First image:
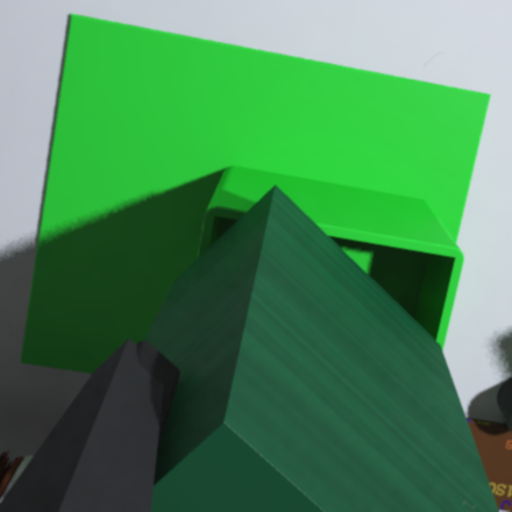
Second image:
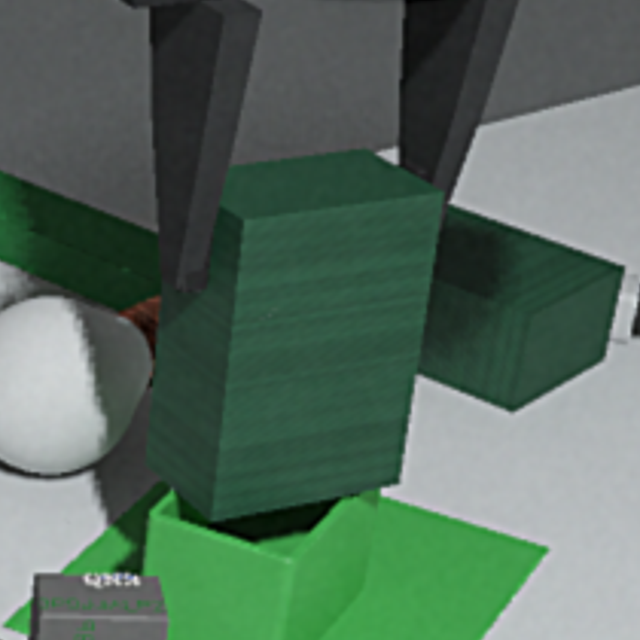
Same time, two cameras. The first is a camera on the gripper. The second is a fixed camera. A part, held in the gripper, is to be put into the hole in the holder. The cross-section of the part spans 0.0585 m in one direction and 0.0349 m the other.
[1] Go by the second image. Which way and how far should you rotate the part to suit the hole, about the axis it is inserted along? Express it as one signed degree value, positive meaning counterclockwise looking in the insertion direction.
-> +35°

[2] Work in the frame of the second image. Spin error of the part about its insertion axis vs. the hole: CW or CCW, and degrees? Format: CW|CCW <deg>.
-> CW 35
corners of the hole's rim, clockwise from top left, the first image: (214, 215), (455, 257), (424, 393), (189, 356)

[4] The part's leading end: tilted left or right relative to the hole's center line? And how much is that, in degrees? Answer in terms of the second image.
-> right, 1°
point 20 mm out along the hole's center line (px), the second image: (279, 421)
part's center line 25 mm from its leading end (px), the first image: (307, 375)

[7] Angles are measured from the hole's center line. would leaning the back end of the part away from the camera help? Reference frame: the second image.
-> no

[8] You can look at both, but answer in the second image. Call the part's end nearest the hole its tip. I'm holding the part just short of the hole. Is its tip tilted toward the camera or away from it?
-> Toward the camera.
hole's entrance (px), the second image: (270, 487)
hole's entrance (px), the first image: (322, 307)

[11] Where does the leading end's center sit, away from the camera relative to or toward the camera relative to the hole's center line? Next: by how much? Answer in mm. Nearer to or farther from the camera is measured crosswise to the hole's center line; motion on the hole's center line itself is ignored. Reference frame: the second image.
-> away, 3.4 mm

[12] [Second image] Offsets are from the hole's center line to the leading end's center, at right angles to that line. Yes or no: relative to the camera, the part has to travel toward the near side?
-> Yes
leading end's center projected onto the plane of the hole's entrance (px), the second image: (270, 481)
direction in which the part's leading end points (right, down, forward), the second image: [-0.03, 0.87, 0.50]
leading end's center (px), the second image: (271, 474)
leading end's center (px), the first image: (309, 313)
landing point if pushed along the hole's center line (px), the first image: (308, 309)
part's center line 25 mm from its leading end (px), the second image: (282, 390)

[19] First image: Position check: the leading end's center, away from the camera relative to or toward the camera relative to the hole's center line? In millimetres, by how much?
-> away, 0.3 mm
